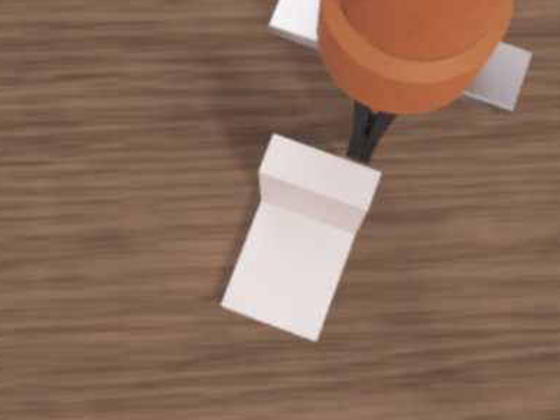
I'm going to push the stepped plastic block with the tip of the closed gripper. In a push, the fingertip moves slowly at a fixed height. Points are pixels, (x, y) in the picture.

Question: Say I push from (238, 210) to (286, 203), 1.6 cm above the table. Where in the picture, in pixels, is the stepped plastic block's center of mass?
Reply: (307, 217)

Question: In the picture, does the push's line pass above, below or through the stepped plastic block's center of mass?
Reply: Above it

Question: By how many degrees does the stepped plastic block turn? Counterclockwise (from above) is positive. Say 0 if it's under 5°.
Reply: -16
